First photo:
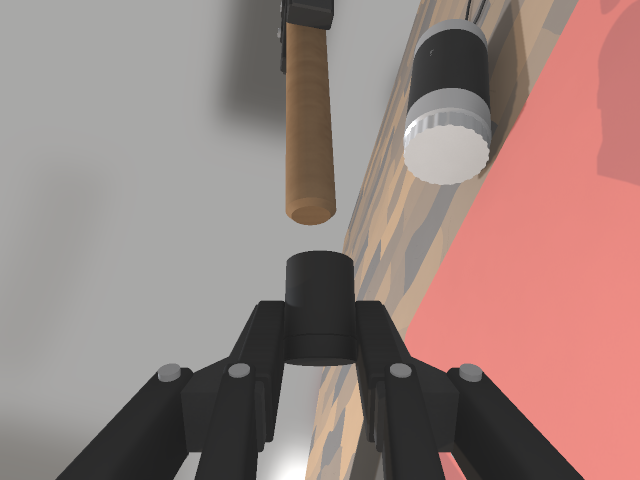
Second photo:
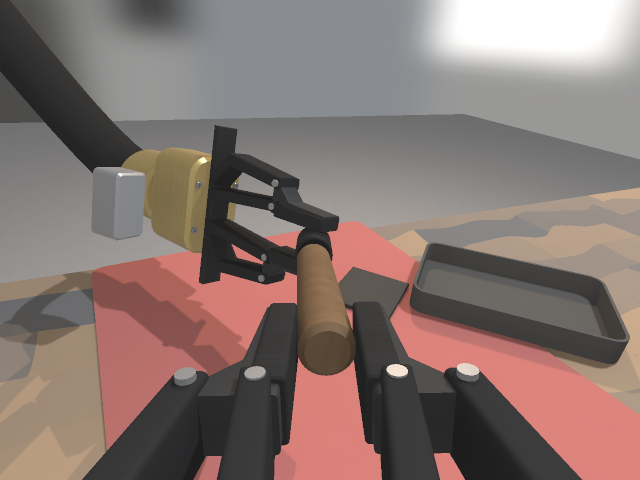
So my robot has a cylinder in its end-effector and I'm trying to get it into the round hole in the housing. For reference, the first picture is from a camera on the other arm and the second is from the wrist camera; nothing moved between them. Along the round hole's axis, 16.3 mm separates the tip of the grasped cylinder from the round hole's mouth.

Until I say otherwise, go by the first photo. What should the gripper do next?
Swing the cylinder's back end 2 deg closer to the camera, pivoting on its tip. Shift the cylinder 3 mm right and 1 mm farther from the camera. Then slide it straight in.
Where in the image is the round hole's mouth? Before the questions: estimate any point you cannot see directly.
(319, 262)
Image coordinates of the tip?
(311, 216)
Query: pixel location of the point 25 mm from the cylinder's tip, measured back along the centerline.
(309, 155)
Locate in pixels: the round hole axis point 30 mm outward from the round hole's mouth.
(319, 182)
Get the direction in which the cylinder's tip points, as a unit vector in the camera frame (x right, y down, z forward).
[0.03, 0.90, -0.43]
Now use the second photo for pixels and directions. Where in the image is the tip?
(313, 258)
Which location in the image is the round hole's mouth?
(313, 255)
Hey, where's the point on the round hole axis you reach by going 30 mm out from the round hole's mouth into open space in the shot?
(313, 273)
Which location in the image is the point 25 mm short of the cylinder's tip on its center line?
(315, 273)
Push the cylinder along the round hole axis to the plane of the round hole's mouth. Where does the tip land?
(313, 250)
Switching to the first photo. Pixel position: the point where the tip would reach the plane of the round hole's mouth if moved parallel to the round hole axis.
(310, 261)
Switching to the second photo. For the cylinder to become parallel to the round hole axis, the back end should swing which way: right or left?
left
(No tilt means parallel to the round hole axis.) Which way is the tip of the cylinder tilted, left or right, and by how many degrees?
Left, 2 degrees
